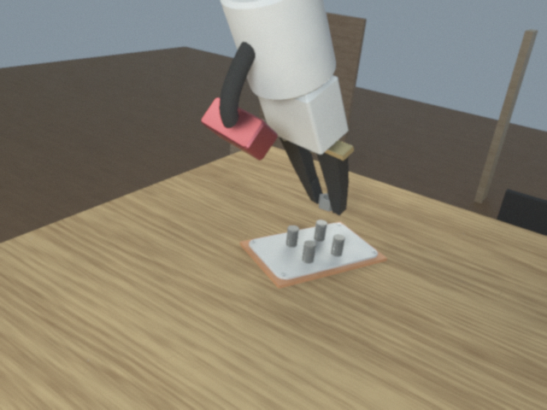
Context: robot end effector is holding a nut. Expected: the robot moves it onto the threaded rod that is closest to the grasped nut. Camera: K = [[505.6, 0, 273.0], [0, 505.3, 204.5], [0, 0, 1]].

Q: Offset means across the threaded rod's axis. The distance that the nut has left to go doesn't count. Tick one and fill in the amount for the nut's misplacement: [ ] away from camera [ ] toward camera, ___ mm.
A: Away from camera, 5.0 mm

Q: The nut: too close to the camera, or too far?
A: Too far

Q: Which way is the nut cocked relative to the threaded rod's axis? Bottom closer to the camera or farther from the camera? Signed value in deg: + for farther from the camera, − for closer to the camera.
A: 0

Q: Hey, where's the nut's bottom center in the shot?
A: (328, 206)

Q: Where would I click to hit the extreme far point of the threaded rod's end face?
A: (322, 219)

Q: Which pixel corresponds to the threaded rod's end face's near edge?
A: (321, 225)

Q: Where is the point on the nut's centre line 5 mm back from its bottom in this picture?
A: (328, 202)

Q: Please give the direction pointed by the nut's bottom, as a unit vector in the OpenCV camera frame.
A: [-0.09, 0.89, 0.45]

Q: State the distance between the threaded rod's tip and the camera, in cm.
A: 51.8 cm

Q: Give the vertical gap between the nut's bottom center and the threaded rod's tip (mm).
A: 16.4 mm

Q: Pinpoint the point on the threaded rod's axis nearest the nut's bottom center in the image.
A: (323, 208)

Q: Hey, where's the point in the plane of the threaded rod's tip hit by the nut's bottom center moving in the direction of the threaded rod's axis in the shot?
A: (325, 220)
